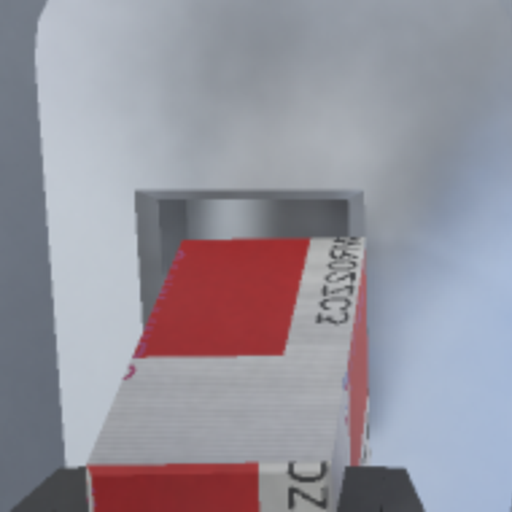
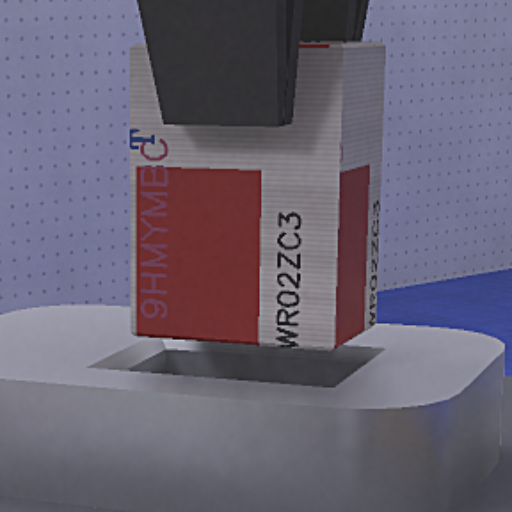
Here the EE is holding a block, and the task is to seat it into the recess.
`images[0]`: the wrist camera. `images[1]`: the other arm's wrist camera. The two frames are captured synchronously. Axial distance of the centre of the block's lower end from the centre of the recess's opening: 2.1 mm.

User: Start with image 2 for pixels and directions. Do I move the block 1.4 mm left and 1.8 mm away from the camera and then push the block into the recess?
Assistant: Not yet. That move goes the wrong way. Move the block 1.4 mm left and 1.8 mm toward the camera. Then push it straight in.
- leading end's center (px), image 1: [279, 355]
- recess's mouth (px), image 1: [254, 331]
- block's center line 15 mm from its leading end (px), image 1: [247, 488]
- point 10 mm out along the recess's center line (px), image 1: [228, 411]
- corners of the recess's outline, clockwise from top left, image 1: [153, 207], [346, 207], [352, 450], [167, 450]
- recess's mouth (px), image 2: [239, 357]
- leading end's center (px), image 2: [254, 332]
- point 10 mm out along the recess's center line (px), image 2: [239, 250]
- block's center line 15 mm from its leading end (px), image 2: [257, 169]
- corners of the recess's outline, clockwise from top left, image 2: [106, 365], [166, 335], [368, 350], [322, 383]
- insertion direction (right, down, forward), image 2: [0.02, 0.96, 0.29]
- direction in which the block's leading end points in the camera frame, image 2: [0.00, 0.96, 0.27]
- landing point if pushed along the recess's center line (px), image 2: [254, 353]
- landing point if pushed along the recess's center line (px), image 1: [283, 340]

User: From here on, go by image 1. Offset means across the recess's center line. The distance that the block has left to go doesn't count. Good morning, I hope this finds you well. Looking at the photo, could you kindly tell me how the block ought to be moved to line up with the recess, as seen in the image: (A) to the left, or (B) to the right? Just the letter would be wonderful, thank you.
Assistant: A

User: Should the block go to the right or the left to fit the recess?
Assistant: It should go to the left.
